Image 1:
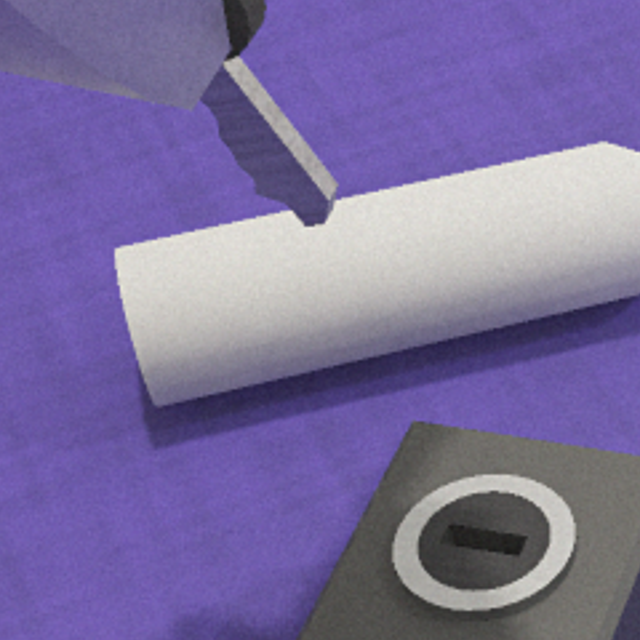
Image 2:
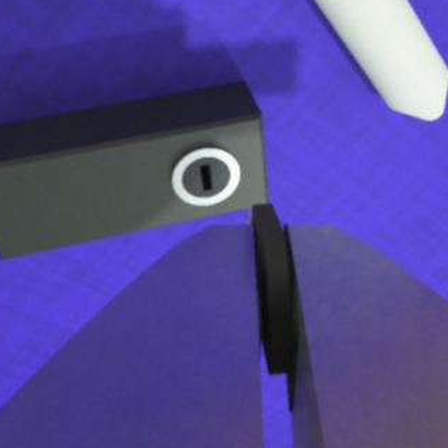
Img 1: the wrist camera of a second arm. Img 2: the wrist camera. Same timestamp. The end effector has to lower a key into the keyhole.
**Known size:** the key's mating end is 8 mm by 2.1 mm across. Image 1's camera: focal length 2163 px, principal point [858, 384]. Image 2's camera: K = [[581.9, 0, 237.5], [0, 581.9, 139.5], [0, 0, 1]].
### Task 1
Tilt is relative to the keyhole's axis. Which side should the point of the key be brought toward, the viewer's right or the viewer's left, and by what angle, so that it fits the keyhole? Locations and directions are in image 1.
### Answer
The viewer's left, 21°
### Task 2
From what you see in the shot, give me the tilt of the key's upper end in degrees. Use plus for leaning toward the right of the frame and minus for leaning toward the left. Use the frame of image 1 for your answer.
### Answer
-21°
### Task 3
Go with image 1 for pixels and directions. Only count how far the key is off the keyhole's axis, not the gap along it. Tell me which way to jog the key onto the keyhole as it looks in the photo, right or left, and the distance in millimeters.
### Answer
Right, 9 millimeters
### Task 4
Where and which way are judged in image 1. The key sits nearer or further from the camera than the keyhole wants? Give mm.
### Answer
Further, 11 mm.
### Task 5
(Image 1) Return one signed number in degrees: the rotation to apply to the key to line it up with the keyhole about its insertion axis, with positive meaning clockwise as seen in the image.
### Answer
-5
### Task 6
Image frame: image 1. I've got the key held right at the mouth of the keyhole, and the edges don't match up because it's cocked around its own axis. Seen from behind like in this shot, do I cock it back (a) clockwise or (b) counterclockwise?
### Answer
b
